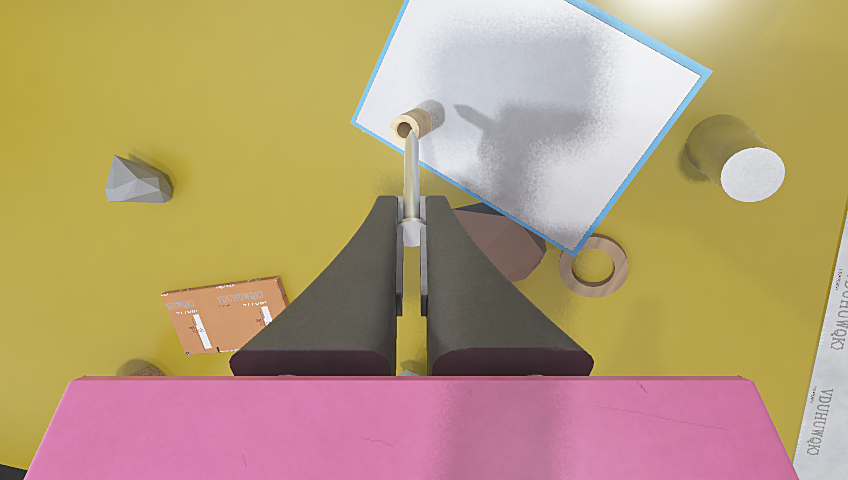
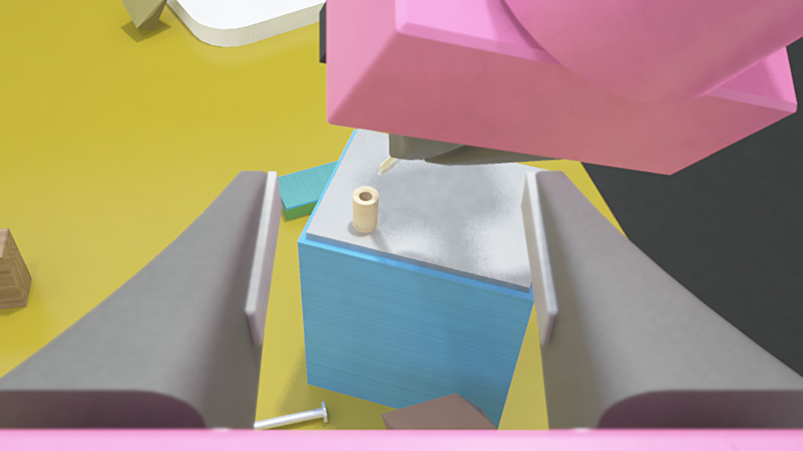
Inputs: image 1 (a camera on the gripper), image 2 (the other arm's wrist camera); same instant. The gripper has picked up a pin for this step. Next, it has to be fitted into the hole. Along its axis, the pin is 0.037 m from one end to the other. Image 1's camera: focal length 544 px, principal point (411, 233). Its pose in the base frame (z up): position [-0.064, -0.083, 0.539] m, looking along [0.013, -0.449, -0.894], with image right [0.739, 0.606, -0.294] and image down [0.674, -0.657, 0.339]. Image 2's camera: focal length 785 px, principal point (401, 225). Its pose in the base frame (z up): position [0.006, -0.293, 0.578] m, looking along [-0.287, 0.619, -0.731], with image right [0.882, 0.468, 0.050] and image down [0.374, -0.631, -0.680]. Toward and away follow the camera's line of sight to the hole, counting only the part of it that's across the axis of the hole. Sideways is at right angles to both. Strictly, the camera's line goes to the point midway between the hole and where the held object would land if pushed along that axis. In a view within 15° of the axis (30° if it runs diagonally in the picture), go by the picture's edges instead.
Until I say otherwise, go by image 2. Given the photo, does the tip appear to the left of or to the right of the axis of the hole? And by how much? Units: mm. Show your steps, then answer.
Tip at (378, 174), hole at (365, 195)
Gap along the axis ≈ 7.4 mm
Pushed straight in, it lands at (378, 190)
Its miss has a component of 12.3 px to the right
Scale that way ≈ 3.03 px/mm
Offset = 12.3 / 3.03 = 4.1 mm
=> 4.1 mm right
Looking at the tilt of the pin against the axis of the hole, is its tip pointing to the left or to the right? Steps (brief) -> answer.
Tip at (378, 174)
10 mm back along its center line: (390, 163)
If it were straight, that would be at (379, 151)
The difference has a component of 11.0 px to the right
At about 3.18 px/mm, that's 11.0 / 3.18 = 3.5 mm
Its tail end leans asin(3.5 / 10) = 20° that way, so its tip points to the left
=> left
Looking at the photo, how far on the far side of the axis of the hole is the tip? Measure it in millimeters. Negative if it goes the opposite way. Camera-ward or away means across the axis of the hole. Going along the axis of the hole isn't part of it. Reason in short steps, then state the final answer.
Image 2: tip at (378, 174), hole at (365, 195)
Image 1: tip at (411, 130), hole at (404, 130)
Let g be the gap along the axis, d the offset away from image 2's camera, and s the offset to the right in image 2
s ≈ 4.1 mm
In image 2 it looks 6.9 mm out along the axis: 0.71 g + 0.71 d - 0.01 s = 6.9
In image 1 it looks -1.7 mm out along the axis: 0.35 g - 0.62 d - 0.7 s = -1.7
Solving: g = 7.5 mm, d = 2.3 mm
=> +2.3
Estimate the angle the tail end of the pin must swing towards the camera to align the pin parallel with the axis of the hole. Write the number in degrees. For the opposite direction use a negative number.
-24
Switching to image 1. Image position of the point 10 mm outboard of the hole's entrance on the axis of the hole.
(392, 137)
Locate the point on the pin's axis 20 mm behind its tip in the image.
(411, 181)
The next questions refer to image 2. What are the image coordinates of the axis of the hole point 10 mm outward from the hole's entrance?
(366, 173)
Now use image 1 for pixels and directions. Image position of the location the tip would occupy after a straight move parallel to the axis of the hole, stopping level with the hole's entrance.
(419, 125)
